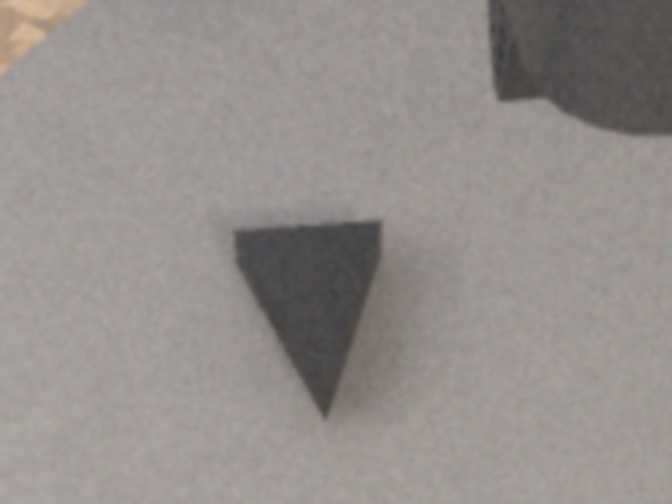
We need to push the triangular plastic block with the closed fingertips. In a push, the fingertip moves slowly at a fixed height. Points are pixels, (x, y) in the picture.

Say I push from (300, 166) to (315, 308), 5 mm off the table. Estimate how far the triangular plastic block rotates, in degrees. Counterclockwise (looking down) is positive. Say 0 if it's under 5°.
0

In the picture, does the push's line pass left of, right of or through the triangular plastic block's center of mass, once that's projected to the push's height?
Through it

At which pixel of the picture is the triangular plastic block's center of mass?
(313, 293)
